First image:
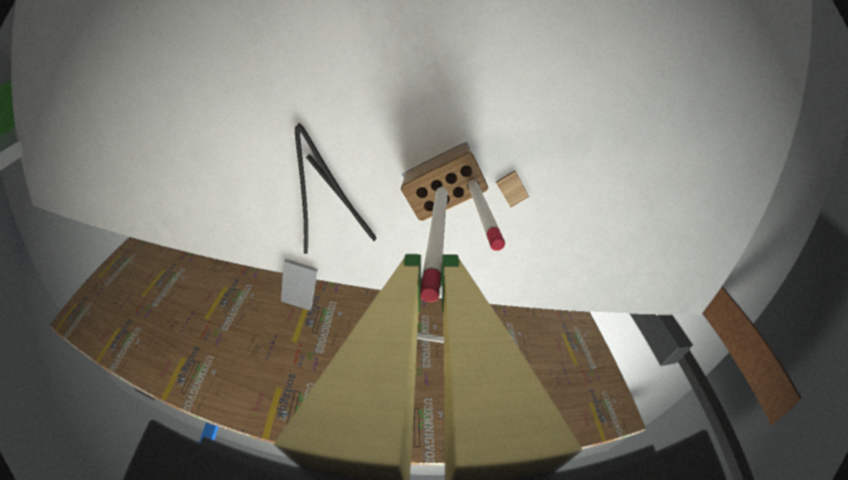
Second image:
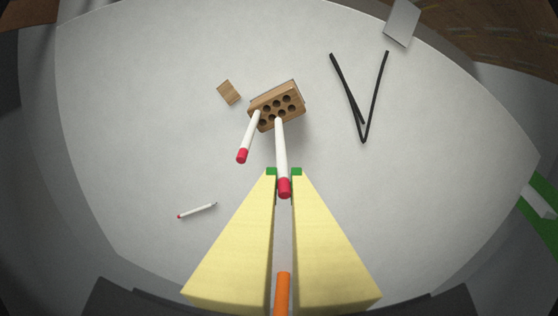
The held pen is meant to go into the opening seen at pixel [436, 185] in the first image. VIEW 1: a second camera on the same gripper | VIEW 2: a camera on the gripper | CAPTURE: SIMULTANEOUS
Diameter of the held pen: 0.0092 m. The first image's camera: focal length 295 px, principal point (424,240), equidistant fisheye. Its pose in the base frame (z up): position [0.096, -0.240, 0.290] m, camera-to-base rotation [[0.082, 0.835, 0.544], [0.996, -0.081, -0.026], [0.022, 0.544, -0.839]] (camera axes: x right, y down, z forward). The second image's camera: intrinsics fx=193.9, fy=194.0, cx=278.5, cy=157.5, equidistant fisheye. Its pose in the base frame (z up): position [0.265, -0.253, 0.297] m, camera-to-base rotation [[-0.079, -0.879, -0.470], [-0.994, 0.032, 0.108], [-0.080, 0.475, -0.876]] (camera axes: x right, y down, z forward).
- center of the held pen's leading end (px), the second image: (277,116)
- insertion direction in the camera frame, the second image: [0.03, -0.56, 0.83]
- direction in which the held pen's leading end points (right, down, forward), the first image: [0.09, -0.48, 0.87]

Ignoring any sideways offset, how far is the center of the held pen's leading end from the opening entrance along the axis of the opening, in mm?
Can't tell exactly from this far: probably 0 to 27 mm. A closer look would settle it.
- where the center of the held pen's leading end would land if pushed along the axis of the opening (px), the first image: (442,184)
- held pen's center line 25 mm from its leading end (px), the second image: (278,123)

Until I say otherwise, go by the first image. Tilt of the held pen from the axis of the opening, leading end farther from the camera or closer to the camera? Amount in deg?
0.7° closer

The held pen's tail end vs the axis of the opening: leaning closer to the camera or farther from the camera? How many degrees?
0.7° farther
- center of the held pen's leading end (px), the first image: (442,186)

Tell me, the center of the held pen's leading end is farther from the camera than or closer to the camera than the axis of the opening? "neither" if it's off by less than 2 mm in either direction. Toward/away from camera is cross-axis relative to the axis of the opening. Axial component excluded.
neither

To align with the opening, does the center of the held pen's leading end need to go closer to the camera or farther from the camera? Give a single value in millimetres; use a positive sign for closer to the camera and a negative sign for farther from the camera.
-1
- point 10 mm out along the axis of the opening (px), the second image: (281,115)

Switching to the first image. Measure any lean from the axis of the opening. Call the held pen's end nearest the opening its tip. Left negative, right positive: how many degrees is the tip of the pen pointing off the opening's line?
3.9°

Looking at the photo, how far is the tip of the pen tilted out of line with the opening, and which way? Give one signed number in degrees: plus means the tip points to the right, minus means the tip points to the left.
3.9°
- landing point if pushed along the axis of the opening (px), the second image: (278,114)
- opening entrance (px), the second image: (281,113)
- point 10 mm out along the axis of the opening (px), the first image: (436,188)

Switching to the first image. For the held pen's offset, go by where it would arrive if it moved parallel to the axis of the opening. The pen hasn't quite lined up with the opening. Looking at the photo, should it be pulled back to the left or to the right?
It should be pulled back to the left.

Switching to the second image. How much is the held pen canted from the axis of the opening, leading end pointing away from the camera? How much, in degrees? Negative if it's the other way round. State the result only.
1.3
